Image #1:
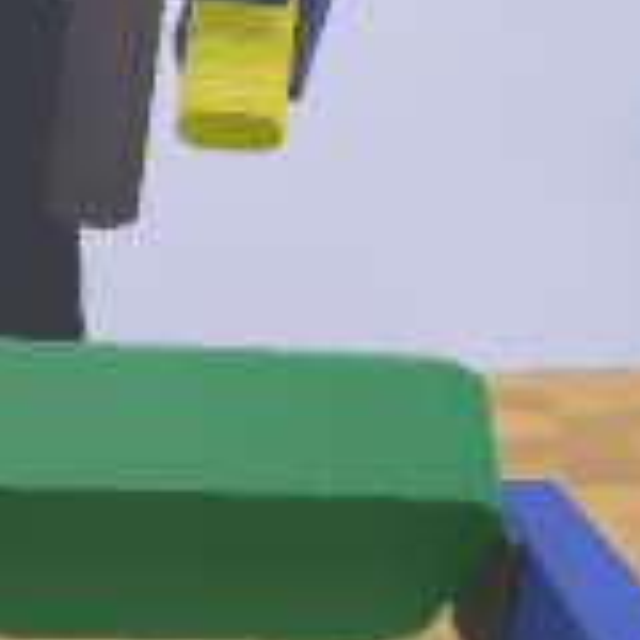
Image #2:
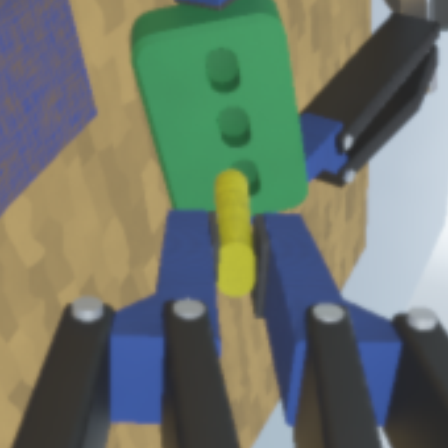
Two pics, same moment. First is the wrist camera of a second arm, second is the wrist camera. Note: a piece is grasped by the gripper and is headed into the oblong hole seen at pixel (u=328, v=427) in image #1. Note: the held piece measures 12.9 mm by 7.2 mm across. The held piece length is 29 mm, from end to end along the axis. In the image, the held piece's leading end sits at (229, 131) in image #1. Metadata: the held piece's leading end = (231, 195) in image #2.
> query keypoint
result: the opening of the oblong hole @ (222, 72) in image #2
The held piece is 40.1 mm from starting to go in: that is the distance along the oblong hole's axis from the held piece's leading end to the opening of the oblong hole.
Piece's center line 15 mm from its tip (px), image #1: (240, 40)
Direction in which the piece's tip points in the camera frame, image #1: [-0.18, 0.90, -0.40]
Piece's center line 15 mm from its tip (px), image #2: (233, 231)
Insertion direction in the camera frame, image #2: [-0.04, -0.70, 0.71]
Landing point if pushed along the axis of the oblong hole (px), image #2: (217, 100)
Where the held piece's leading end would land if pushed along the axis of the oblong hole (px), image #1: (247, 437)
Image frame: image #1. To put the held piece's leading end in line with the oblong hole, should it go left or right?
Right
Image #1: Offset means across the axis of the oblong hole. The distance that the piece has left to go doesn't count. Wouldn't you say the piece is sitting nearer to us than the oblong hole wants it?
No
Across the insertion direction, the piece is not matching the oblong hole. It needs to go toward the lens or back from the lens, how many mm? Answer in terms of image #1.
Toward the lens, 1 mm.
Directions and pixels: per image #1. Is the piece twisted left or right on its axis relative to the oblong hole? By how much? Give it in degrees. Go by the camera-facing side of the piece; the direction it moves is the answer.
9° left
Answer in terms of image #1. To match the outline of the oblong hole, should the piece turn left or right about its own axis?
Right
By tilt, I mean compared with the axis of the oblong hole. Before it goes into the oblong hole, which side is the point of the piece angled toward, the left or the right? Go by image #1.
It's angled toward the left.
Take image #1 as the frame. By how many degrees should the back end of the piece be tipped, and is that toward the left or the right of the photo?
8°, toward the left.
